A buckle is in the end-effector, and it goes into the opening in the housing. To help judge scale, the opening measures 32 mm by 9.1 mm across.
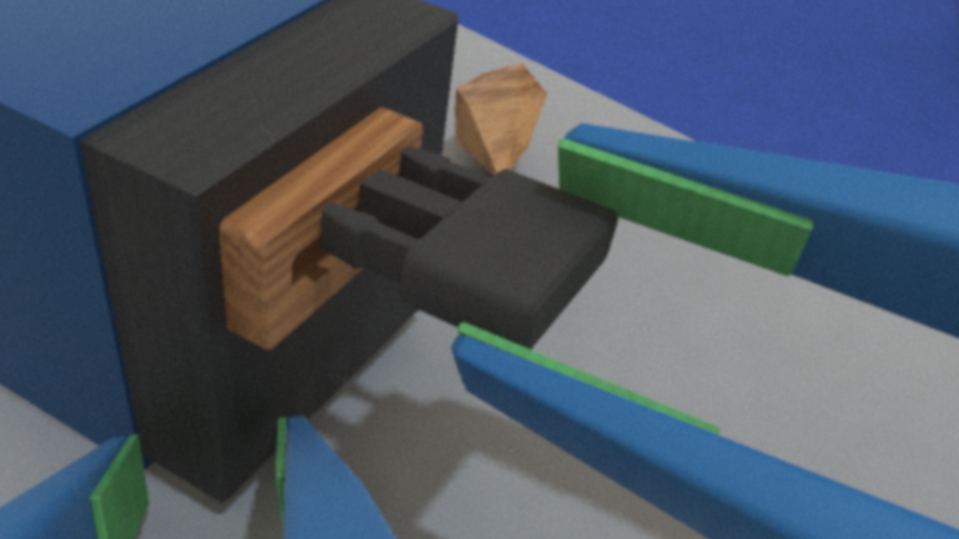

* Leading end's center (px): (366, 195)
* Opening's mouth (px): (348, 233)
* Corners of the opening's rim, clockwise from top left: (291, 258), (400, 170), (396, 212), (292, 301)
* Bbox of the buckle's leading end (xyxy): [319, 144, 410, 249]
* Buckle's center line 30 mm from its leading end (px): (522, 260)
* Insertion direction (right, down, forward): [-0.83, -0.44, 0.33]
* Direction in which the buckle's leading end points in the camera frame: [-0.85, -0.42, 0.32]
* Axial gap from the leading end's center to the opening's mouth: 0.0 cm
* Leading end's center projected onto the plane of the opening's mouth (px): (364, 194)
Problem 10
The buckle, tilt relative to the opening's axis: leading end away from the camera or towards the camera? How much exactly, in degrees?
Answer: Towards, 0.7°
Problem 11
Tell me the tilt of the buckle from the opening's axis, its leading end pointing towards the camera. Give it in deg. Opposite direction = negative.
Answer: 0.7
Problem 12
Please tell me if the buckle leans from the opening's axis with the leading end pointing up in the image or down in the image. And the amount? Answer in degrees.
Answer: Down, 1.2°
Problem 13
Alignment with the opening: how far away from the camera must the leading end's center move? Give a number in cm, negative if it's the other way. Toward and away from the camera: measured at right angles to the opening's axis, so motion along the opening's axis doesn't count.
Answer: 0.0
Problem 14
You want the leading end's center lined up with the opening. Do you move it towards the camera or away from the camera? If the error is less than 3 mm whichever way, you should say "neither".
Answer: neither
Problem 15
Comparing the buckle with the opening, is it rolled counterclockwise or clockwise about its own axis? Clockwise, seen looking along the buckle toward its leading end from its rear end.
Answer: Clockwise
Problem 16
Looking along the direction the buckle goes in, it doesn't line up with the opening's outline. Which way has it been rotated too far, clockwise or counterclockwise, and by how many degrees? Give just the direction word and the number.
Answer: clockwise 3.4
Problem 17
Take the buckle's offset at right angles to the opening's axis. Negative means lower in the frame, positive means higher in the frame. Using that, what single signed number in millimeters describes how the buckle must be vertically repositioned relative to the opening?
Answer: -7 mm
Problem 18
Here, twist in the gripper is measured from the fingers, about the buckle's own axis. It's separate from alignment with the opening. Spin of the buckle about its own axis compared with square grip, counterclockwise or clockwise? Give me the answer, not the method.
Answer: Clockwise
